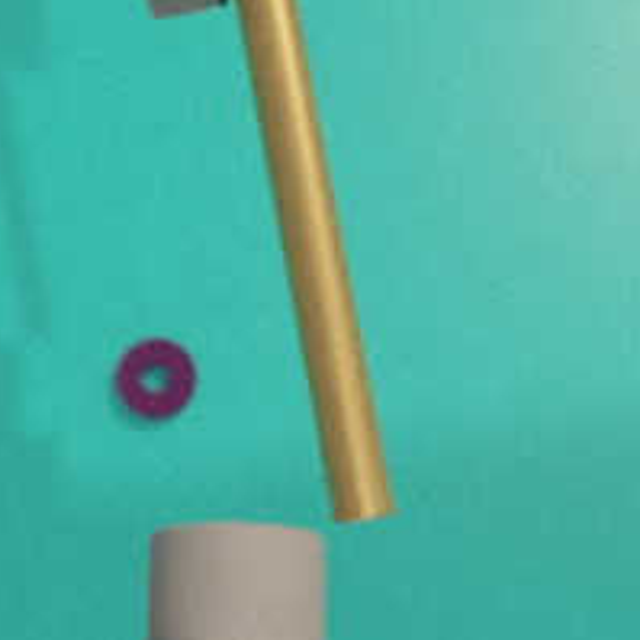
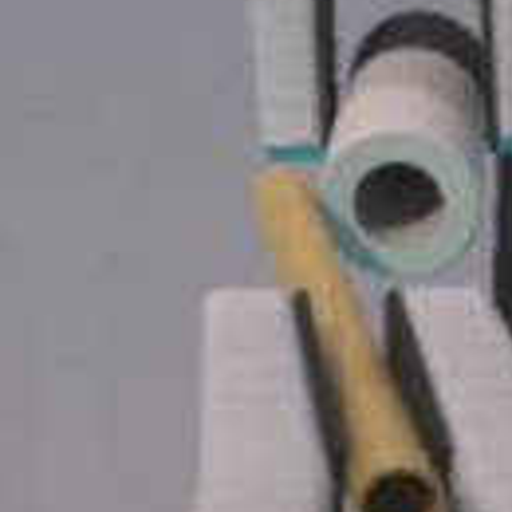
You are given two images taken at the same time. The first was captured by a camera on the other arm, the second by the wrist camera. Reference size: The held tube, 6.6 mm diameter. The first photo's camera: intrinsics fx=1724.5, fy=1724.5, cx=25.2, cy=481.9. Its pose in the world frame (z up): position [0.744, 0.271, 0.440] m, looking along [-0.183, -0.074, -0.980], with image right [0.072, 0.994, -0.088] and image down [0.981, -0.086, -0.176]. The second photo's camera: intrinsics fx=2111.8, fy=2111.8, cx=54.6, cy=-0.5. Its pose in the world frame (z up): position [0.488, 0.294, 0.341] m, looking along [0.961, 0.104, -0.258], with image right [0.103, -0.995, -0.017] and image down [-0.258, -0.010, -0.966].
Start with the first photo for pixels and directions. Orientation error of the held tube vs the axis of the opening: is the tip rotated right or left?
right

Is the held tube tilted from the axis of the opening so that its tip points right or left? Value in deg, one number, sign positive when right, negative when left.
11.1

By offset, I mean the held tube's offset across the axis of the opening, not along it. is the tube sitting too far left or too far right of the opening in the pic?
too far right

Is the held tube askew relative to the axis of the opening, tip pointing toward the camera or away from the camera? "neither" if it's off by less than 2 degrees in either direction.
away

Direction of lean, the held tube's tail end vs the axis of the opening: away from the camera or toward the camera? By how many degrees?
toward, 7.8 degrees
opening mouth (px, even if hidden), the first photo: (237, 536)
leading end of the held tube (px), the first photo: (364, 518)
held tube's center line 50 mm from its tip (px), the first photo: (278, 63)
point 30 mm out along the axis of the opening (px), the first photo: (241, 268)
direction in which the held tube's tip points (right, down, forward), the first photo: [0.17, 0.98, -0.08]
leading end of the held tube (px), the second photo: (279, 193)
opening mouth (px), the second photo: (398, 205)
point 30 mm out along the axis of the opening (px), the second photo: (380, 311)
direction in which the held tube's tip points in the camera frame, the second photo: [0.01, -0.15, 0.99]
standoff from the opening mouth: 2 mm
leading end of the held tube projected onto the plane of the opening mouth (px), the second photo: (281, 187)
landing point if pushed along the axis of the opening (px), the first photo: (364, 538)

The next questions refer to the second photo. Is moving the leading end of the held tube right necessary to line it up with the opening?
yes

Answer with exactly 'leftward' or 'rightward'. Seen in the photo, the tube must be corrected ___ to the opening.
rightward

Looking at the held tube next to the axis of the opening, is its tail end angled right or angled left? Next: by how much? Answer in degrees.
right, 9.9 degrees

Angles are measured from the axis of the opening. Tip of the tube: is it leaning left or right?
Left.
